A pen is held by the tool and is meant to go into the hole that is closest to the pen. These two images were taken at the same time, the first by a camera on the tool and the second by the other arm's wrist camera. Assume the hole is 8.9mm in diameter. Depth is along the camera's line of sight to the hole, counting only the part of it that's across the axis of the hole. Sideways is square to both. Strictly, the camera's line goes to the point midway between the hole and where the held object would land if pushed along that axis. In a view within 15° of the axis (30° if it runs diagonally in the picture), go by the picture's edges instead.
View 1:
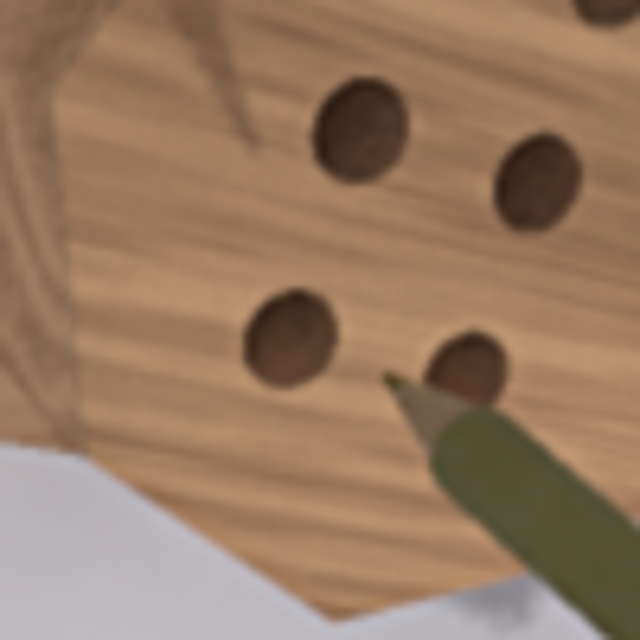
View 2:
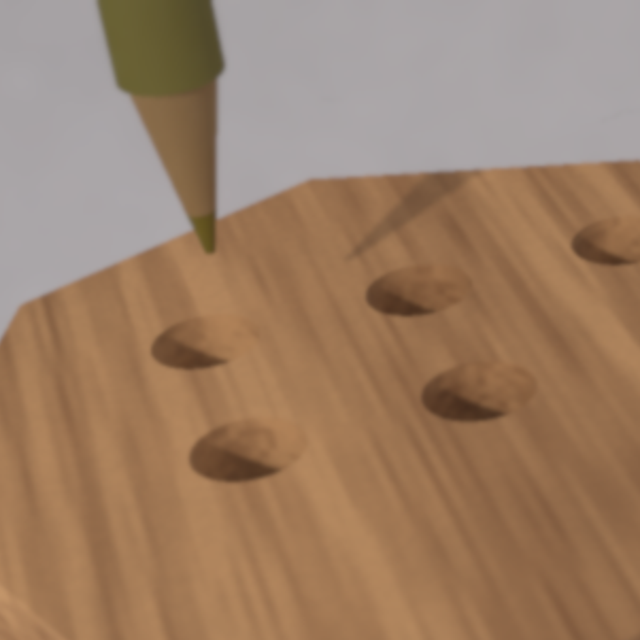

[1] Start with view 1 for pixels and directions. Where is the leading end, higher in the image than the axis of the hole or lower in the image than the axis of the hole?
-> higher

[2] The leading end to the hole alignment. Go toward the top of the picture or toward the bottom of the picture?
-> down

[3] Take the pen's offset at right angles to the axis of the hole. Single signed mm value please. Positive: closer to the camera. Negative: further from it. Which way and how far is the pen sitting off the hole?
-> -2.4

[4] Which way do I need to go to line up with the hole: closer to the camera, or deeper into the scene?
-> Closer to the camera.
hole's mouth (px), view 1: (291, 340)
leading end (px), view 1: (385, 375)
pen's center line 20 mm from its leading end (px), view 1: (510, 485)
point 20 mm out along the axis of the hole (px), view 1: (408, 445)
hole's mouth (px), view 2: (205, 341)
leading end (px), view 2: (210, 252)
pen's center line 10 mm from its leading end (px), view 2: (183, 131)
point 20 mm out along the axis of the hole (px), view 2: (151, 109)
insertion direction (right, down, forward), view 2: [0.10, 0.79, 0.61]
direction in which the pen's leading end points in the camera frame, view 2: [0.10, 0.79, 0.61]
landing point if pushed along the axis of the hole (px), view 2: (233, 355)
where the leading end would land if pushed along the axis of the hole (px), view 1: (332, 329)

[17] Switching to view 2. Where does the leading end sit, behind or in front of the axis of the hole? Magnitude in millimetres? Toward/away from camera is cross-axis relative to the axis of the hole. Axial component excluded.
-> 3.3 mm in front

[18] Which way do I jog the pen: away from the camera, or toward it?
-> away
